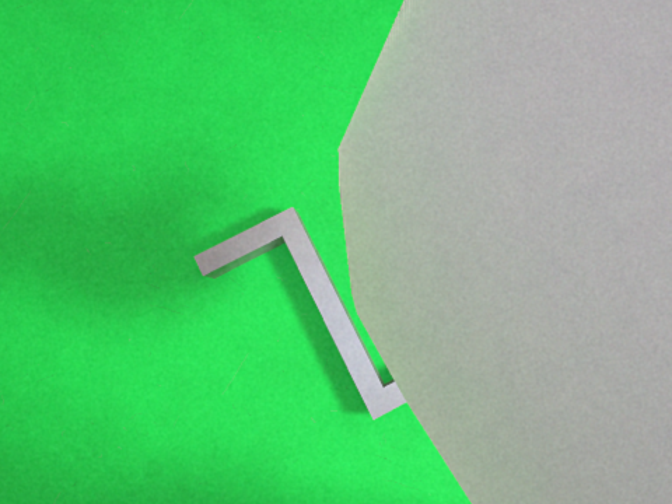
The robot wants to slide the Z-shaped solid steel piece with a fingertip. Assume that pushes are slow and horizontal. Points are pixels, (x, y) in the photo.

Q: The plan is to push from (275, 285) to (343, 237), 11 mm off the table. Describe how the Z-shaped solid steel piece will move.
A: It slides, and turns clockwise by about 25° (seen from above).
